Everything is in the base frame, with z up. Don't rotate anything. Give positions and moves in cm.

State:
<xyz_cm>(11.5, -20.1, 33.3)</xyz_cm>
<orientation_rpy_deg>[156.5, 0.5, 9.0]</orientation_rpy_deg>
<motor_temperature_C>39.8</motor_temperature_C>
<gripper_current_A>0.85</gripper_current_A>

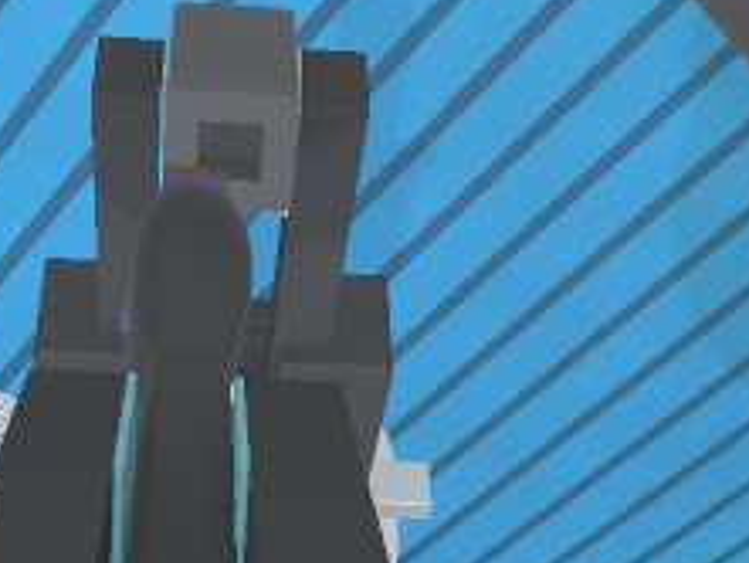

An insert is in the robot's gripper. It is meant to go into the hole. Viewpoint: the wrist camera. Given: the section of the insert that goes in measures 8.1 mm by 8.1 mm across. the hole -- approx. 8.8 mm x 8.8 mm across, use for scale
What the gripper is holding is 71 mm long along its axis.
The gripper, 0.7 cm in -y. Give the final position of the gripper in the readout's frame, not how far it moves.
(11.5, -20.8, 33.3)

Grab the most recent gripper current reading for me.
0.85 A
